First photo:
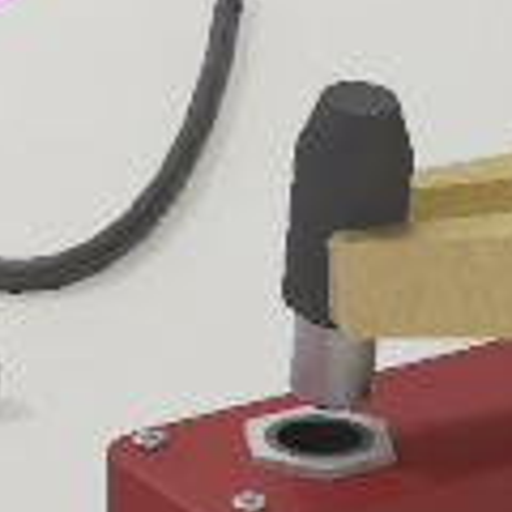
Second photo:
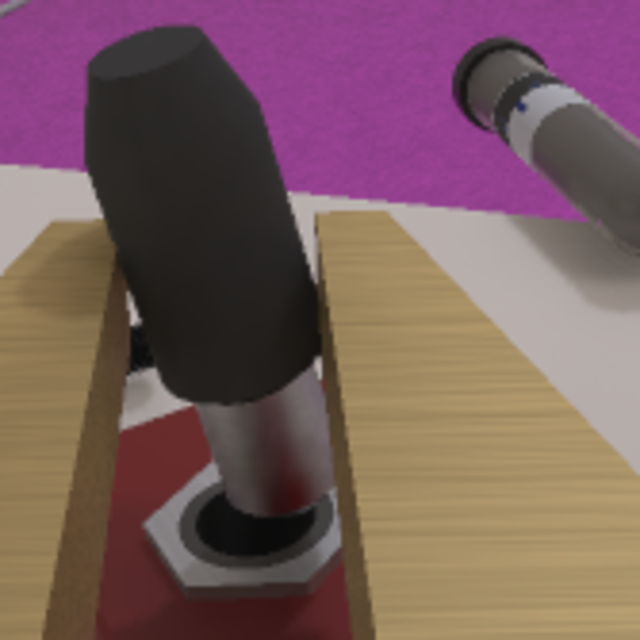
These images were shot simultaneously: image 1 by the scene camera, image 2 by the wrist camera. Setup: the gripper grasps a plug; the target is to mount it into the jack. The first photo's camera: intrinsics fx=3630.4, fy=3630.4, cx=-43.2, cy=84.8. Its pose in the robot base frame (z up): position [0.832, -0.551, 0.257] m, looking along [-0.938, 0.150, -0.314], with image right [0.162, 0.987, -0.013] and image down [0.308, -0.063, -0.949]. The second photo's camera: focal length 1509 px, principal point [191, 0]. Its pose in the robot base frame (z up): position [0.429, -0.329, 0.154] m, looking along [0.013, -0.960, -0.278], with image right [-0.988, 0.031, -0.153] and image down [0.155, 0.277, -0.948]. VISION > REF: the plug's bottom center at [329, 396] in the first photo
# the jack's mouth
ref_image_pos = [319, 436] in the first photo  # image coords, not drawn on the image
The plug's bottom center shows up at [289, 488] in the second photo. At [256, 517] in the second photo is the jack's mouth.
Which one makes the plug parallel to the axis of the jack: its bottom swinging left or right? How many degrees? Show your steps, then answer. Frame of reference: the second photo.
Bottom at [289, 488]
30 mm back along its center line: [187, 179]
If it were straight, that would be at [237, 162]
The difference has a component of 52.3 px left
At about 12.69 px/mm, that's 52.3 / 12.69 = 4.1 mm
Its rear end leans asin(4.1 / 30) = 8° that way, so its bottom points right
Final answer: Left, 8°

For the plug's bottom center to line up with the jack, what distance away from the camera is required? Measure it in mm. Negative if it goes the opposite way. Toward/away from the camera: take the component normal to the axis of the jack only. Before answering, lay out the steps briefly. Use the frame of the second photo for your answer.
The second photo: bottom at [289, 488], jack at [256, 517]
The first photo: bottom at [329, 396], jack at [319, 436]
Let g be the gap along the axis, d the offset away from the second photo's camera, and s the offset to the right in the second photo
s ≈ 3.2 mm
In the second photo it looks 1.9 mm out along the axis: 0.82 g + 0.58 d - 0.01 s = 1.9
In the first photo it looks 1.2 mm across the axis (right is positive): -0.96 d - 0.28 s = 1.2
Solving: g = 3.9 mm, d = -2.2 mm
Final answer: 2.2

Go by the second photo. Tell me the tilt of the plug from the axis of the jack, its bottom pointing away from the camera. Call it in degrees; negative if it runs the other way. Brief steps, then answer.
If it were straight, the plug would be seen about 56° from end-on
It's seen about 54° from end-on
Its rear end leans 56 - 54 = 2° towards the camera, so its bottom points away from the camera
Final answer: 2
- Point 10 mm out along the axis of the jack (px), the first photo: [320, 361]
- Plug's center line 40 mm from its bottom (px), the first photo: [359, 107]
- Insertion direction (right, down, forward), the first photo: [0.01, 0.95, 0.31]
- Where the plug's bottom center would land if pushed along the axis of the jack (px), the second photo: [295, 527]
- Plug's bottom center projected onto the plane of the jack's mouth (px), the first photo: [329, 425]
